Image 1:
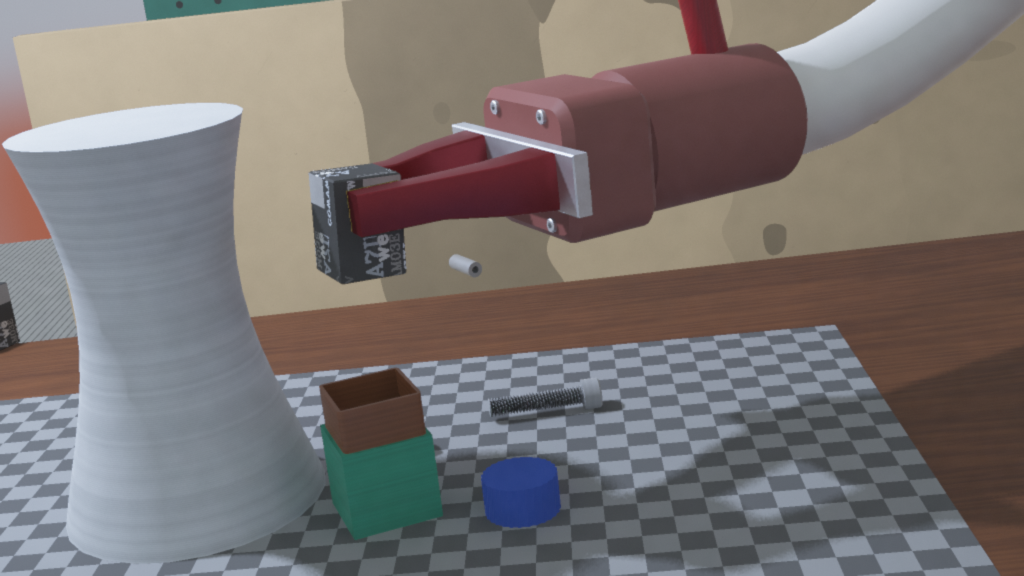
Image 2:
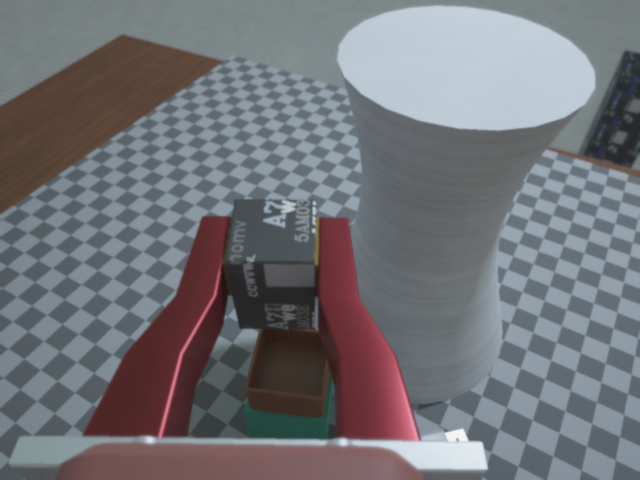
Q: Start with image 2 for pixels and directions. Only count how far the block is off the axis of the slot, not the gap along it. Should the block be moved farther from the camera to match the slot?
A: Yes
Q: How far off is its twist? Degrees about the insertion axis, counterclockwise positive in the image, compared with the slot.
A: +7
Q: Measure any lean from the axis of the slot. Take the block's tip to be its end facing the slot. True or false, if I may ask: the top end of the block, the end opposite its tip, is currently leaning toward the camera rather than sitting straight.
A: True
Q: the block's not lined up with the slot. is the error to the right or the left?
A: to the left
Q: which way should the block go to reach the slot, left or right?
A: right
